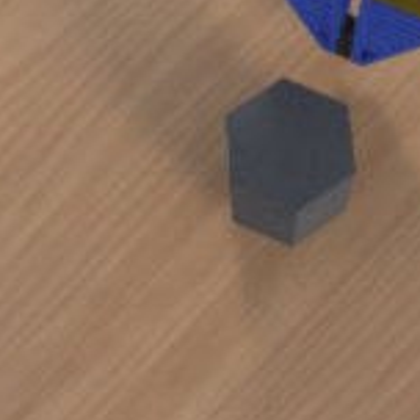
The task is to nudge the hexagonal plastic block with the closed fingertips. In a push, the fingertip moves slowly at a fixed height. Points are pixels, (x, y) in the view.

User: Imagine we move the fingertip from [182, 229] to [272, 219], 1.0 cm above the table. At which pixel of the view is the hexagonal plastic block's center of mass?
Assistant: [287, 165]

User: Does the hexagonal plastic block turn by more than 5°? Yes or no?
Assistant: Yes
